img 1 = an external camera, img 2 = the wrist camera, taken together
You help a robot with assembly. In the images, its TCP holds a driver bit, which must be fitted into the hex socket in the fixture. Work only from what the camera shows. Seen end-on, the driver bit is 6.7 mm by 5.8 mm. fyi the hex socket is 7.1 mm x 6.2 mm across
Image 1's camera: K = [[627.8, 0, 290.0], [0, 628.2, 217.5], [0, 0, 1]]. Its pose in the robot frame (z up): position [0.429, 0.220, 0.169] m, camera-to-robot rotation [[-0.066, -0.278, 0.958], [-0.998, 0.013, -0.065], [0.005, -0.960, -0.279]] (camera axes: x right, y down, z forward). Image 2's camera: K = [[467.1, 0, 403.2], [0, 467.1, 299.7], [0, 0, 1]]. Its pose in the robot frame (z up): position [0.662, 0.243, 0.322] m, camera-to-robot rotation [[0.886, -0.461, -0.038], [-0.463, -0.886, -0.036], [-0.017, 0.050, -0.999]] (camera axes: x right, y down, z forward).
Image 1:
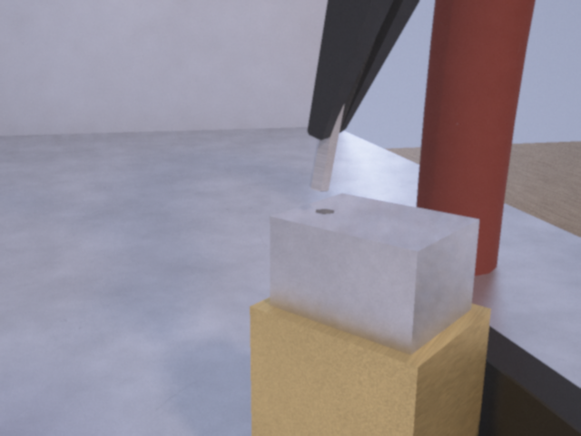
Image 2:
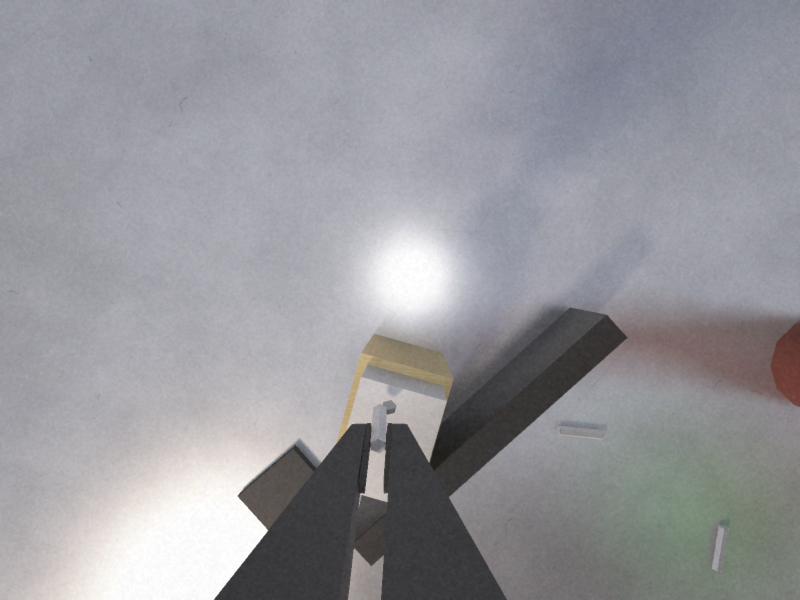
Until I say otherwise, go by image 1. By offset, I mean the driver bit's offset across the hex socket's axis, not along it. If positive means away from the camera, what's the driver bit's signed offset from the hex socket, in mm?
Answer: -3.0 mm
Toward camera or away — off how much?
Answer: 3.0 mm toward the camera.
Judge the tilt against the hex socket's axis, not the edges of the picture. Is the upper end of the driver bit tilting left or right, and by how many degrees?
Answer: Right, 9 degrees
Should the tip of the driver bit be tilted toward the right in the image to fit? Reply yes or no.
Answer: yes
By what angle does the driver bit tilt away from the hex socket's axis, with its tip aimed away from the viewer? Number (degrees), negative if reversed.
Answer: 0
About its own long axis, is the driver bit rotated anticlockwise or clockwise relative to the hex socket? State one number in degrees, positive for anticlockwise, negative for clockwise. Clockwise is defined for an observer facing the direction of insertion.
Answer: 16
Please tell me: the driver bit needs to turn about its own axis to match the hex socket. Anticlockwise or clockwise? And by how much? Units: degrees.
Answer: Clockwise, 16°
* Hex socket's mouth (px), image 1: (324, 211)
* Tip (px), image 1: (318, 189)
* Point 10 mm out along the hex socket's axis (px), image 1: (325, 181)
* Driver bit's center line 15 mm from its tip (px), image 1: (326, 143)
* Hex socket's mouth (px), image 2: (388, 407)
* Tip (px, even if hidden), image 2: (379, 410)
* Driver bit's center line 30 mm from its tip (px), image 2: (378, 444)
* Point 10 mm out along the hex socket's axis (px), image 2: (387, 413)
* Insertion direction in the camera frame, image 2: [0.02, -0.05, 1.00]
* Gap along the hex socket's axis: 8.1 mm
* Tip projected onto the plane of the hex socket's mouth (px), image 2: (381, 405)
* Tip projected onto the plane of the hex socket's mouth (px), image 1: (318, 213)
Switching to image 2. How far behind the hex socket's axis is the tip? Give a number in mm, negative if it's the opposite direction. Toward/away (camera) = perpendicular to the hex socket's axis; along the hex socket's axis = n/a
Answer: -0.1
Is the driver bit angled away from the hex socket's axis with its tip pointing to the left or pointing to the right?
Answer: Left
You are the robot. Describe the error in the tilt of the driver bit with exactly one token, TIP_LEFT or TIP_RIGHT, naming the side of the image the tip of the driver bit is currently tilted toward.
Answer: TIP_LEFT
